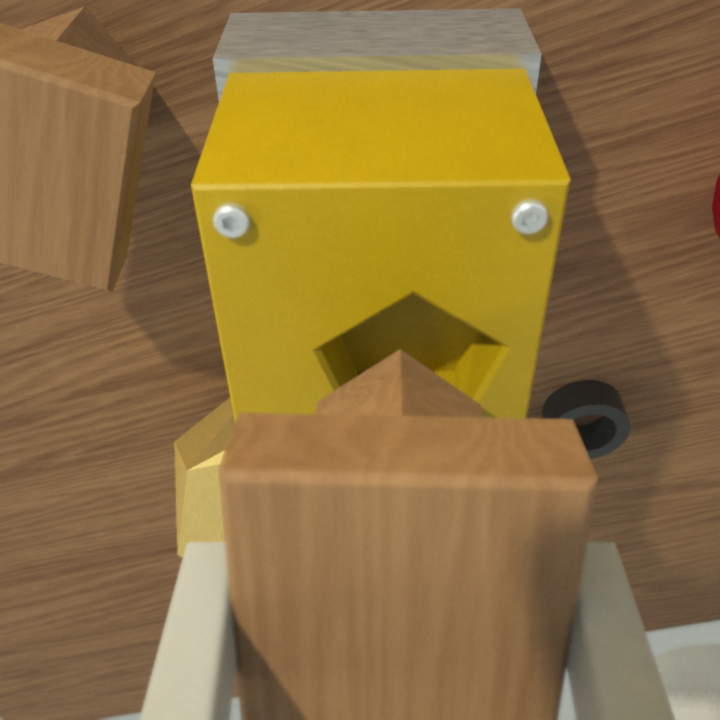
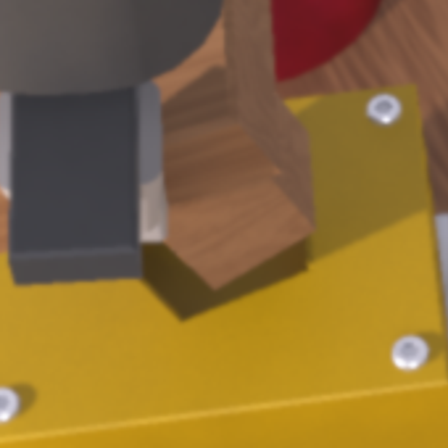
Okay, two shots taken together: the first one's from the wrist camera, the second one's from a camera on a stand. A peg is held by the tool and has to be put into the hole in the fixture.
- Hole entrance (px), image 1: (410,372)
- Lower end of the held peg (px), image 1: (398,425)
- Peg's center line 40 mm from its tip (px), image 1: (400,581)
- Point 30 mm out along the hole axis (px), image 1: (419,506)
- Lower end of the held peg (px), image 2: (238,201)
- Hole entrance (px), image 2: (213,223)
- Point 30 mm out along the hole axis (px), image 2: (179,108)
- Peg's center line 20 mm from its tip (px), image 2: (178,135)
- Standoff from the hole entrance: 8.5 mm
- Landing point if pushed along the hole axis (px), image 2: (247,232)
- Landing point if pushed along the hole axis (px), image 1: (396,392)

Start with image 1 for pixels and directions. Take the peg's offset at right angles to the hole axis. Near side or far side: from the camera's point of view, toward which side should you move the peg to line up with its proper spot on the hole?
Near side

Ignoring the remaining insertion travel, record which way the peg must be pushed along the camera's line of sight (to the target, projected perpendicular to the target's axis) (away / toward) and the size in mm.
Toward, 4.9 mm

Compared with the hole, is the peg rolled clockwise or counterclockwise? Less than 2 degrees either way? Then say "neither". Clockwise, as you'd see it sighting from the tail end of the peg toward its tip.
neither

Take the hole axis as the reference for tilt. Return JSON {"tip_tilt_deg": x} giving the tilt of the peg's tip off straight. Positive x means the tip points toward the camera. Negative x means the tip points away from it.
{"tip_tilt_deg": -17}

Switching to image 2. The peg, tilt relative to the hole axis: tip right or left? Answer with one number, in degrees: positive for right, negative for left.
17

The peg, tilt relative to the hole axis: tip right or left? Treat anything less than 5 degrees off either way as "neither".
Right

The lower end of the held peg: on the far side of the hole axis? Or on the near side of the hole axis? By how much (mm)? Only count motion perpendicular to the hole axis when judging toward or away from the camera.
Near side, 3.3 mm

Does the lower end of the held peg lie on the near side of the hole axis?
Yes
